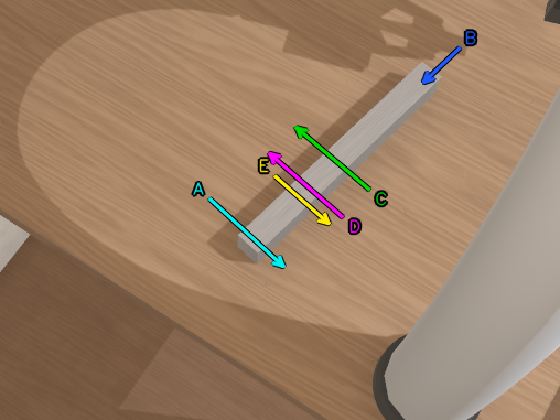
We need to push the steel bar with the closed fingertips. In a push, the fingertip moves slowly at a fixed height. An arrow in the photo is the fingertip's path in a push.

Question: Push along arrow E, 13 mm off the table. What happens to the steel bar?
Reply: It slides, and turns counterclockwise by about 25° (seen from above).
